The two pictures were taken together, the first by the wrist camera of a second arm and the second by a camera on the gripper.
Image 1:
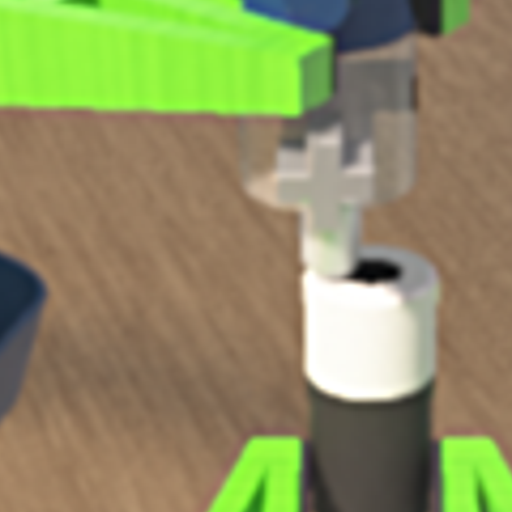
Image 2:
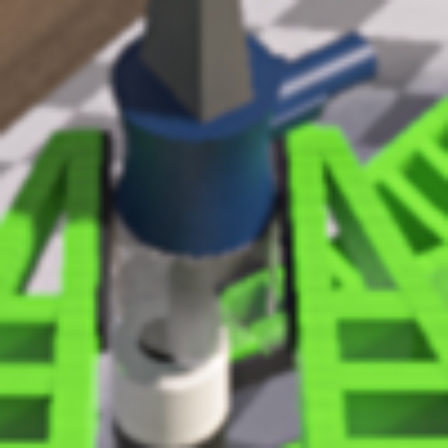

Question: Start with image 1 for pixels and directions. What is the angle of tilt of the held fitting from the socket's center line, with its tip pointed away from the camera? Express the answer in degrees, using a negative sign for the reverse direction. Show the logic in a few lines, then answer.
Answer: Tip at [332, 266]
20 mm back along its center line: [325, 36]
If it were straight, that would be at [328, 36]
The difference has a component of 0.1 px closer to the camera
At about 4.36 px/mm, that's 0.1 / 4.36 = 0.0 mm
Its back end leans asin(0.0 / 20) = 0° that way
Final answer: 0
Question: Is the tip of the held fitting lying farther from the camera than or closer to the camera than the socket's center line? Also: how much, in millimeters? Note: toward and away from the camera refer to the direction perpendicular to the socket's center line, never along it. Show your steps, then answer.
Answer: Image 1: tip at [332, 266], socket at [371, 272]
Image 2: tip at [194, 352], socket at [167, 339]
Let g be the gap along the axis, d the offset away from image 1's camera, and s the offset to the right in image 1
s ≈ -3.3 mm
In image 1 it looks 0.4 mm out along the axis: 0.89 g + 0.45 d + 0.01 s = 0.4
In image 2 it looks 2.5 mm across the axis (right is positive): -0.84 d - 0.54 s = 2.5
Solving: g = 0.9 mm, d = -0.9 mm
Final answer: closer, 0.9 mm
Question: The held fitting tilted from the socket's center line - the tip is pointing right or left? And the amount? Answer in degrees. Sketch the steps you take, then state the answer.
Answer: Tip at [332, 266]
20 mm back along its center line: [325, 36]
If it were straight, that would be at [328, 36]
The difference has a component of 3.4 px left
At about 12.86 px/mm, that's 3.4 / 12.86 = 0.3 mm
Its back end leans asin(0.3 / 20) = 1° that way, so its tip points right
Final answer: right, 1 deg
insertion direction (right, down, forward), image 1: [0.00, 0.83, 0.56]
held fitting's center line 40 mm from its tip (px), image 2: [196, 26]
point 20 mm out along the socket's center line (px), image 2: [163, 190]
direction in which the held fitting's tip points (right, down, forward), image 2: [0.00, 0.69, 0.73]
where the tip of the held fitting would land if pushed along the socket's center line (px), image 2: [195, 358]
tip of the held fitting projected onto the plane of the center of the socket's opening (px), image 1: [332, 276]
